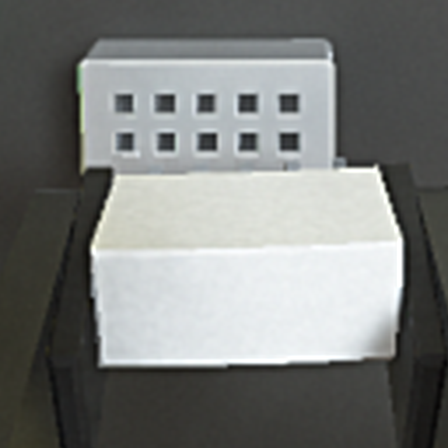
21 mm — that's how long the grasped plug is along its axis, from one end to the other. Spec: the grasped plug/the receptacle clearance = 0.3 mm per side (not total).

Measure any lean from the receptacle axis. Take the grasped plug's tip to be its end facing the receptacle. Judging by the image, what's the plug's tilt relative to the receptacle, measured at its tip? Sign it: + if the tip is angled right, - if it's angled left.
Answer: -2°
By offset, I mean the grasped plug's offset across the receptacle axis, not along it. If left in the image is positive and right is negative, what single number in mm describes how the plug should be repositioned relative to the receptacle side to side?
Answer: +4 mm
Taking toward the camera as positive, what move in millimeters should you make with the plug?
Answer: 2 mm
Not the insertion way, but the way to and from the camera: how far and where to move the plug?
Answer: 2 mm closer to the camera
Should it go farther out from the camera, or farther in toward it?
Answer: Farther in toward the camera, 2 mm.
